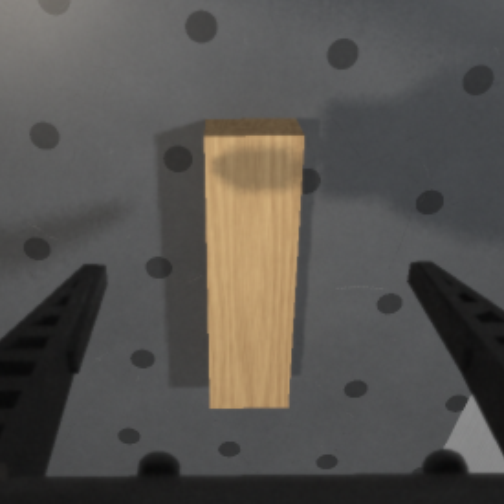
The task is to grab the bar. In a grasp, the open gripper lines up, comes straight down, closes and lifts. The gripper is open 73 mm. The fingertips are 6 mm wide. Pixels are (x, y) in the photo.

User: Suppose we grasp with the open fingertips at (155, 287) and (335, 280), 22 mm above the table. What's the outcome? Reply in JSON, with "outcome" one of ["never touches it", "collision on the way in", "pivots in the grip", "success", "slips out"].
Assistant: {"outcome": "never touches it"}
